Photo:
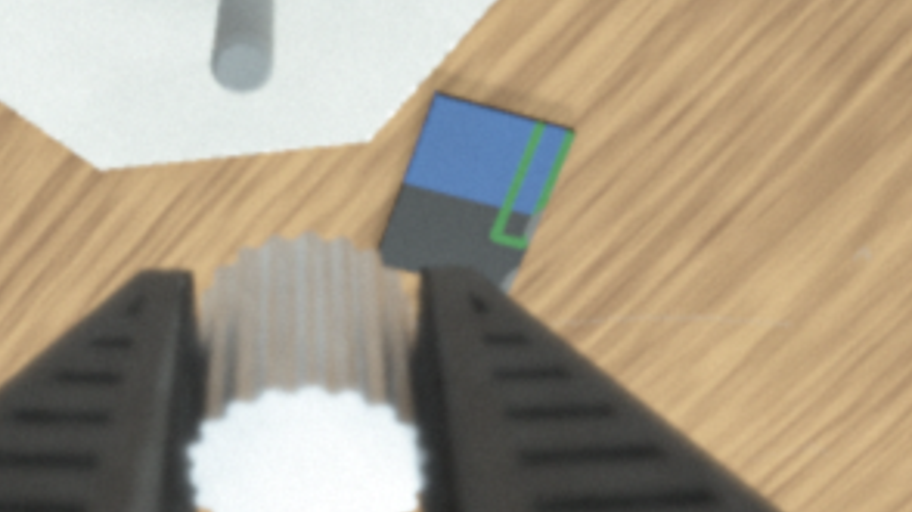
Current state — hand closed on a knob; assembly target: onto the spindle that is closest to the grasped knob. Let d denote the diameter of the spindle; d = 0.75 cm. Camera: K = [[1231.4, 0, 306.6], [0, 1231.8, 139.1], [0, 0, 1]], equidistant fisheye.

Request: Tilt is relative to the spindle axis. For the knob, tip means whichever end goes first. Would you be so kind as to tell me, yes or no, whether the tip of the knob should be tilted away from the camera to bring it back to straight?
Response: Yes
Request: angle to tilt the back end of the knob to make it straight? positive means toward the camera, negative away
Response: +7°
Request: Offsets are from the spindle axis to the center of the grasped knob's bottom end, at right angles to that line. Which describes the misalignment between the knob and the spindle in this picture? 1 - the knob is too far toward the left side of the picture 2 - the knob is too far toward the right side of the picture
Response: 2
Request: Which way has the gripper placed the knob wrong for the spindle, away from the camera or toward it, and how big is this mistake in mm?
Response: Away from the camera, 3.0 mm.
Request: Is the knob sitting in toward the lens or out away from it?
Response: out
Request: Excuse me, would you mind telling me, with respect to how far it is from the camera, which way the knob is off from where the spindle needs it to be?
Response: Too far from the camera
